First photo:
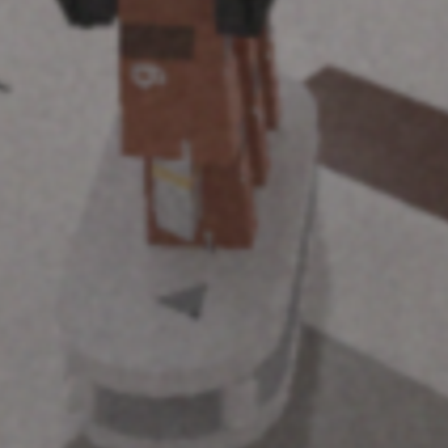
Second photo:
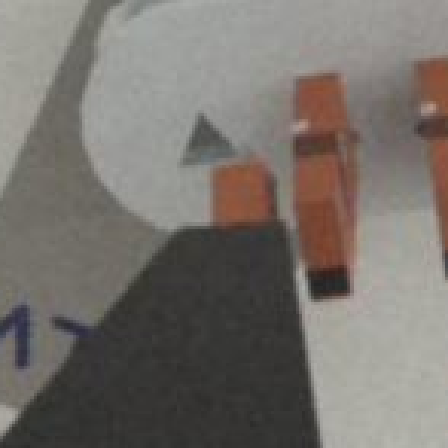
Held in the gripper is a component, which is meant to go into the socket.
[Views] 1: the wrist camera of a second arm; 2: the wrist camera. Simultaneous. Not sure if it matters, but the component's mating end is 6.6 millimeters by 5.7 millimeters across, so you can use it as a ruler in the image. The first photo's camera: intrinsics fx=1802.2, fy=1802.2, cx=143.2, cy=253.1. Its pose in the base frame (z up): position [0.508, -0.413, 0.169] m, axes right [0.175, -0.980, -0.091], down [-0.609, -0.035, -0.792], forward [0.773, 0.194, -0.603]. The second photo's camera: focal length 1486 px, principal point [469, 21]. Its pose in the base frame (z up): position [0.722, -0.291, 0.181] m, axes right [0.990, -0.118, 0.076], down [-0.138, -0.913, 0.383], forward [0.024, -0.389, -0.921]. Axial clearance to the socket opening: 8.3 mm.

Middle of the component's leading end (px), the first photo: [183, 227]
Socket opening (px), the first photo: [186, 301]
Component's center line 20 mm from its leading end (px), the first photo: [177, 97]
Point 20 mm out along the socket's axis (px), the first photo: [174, 179]
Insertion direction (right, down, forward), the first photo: [0.09, 0.79, 0.60]
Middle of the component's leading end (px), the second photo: [247, 167]
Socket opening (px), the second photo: [207, 145]
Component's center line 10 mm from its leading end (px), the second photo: [247, 211]
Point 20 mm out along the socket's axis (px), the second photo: [192, 229]
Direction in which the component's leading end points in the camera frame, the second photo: [-0.14, -0.40, 0.90]
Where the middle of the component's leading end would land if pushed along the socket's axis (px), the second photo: [251, 135]
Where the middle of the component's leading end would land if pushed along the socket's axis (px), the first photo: [188, 275]

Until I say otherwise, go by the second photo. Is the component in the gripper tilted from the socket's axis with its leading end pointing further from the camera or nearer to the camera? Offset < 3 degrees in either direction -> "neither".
neither

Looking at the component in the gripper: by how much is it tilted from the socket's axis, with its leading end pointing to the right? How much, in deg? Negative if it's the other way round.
-4

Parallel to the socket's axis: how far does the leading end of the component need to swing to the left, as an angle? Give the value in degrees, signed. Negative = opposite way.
-4

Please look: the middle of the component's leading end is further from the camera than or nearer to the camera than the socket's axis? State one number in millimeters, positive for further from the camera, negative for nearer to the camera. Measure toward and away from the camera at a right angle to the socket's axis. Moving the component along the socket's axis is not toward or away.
-2

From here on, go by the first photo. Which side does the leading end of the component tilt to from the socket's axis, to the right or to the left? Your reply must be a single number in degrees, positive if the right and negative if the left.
-3

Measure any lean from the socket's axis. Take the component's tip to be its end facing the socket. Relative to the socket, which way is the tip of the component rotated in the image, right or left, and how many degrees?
Left, 3 degrees
